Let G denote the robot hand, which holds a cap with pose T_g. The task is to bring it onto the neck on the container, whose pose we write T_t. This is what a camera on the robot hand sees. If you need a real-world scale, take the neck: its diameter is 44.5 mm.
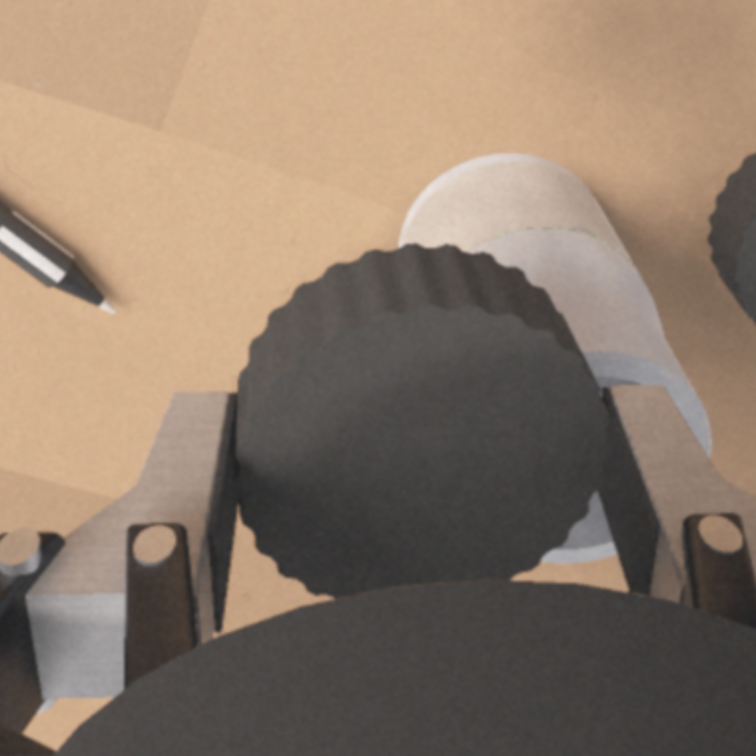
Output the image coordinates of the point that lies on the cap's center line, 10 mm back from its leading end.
[421, 444]
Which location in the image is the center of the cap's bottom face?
[409, 392]
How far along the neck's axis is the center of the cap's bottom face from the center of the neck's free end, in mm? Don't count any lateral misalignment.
5.3 mm
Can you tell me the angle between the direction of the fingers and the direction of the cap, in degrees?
6
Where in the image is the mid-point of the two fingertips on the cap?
[418, 434]
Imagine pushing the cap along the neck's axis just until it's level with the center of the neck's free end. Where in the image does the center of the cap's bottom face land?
[405, 367]
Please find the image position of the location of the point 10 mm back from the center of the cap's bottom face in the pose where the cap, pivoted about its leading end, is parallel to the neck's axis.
[417, 445]
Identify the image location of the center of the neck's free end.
[582, 466]
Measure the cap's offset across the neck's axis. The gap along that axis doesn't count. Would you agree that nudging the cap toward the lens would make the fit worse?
Yes
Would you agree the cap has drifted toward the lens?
Yes
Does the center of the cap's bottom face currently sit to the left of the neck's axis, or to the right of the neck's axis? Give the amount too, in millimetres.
23.2 mm left
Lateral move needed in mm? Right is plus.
23.2 mm
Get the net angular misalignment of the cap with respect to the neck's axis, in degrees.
3
